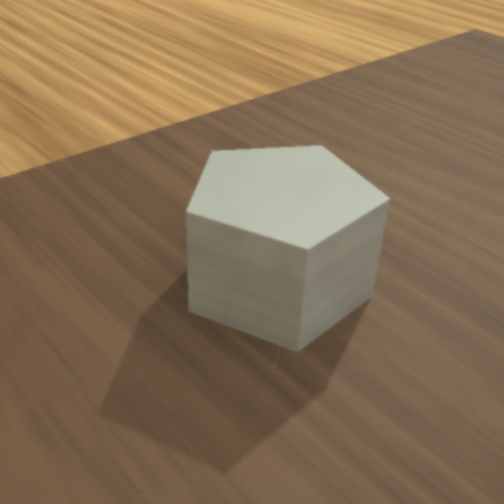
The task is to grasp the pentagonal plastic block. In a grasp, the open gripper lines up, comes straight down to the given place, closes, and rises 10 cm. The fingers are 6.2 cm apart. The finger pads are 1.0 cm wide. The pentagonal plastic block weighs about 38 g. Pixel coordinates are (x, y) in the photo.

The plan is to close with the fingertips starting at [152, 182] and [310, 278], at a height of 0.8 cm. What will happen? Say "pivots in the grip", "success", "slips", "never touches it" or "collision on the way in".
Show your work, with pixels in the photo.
Way in: a finger hits the pentagonal plastic block at [335, 198].
Answer: collision on the way in
